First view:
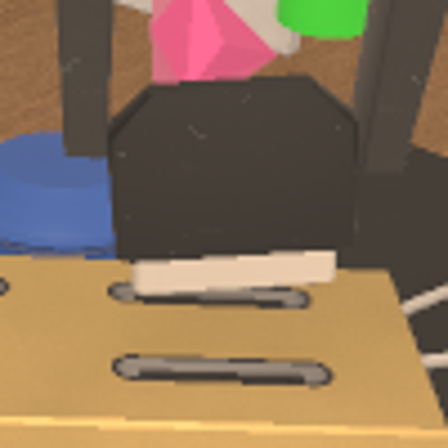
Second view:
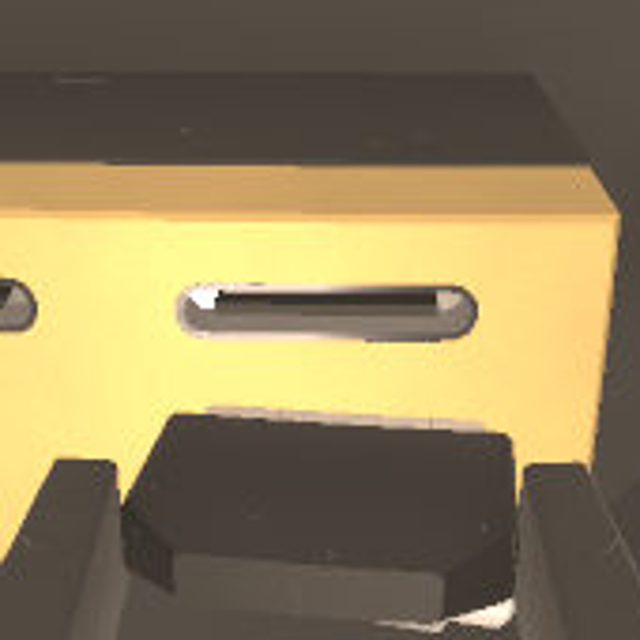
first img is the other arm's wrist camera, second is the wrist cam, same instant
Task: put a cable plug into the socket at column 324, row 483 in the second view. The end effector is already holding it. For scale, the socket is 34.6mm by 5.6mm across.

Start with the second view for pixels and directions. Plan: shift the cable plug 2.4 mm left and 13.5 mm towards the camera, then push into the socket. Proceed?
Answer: Not yet. That move goes the wrong way. Tilt the cable plug's rear end 7 degrees right and 4 degrees away from the camera, pivoting on its leading end. Move the cable plug 2.4 mm left and 13.5 mm away from the camera. Then push it straight in.

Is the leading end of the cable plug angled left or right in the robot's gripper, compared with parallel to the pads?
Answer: Right

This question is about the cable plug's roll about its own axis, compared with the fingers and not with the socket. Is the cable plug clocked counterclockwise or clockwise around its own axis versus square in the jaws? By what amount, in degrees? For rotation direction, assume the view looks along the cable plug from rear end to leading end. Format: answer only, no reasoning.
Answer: 0 degrees

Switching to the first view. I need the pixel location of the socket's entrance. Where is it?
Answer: [223, 370]

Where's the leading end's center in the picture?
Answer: [234, 283]

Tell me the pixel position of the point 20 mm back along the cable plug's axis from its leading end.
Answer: [231, 167]

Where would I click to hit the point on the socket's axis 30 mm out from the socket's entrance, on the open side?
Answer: [243, 200]

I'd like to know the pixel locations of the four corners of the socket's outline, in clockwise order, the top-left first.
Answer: [118, 357], [323, 365], [328, 383], [119, 376]

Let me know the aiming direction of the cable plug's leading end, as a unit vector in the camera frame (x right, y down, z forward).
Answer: [0.04, 0.80, 0.59]

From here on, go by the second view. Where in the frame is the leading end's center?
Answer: [344, 430]

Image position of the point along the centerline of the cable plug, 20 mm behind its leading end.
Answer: [323, 518]

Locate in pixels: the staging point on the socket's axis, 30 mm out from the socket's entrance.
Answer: [324, 634]

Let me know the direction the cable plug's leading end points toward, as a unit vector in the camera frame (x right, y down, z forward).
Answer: [0.13, -0.22, 0.97]

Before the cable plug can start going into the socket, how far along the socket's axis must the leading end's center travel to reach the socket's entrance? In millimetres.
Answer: 8.8 mm

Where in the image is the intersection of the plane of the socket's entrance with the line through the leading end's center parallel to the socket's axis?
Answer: [343, 393]

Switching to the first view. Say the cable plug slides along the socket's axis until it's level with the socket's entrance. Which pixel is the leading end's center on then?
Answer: [228, 328]
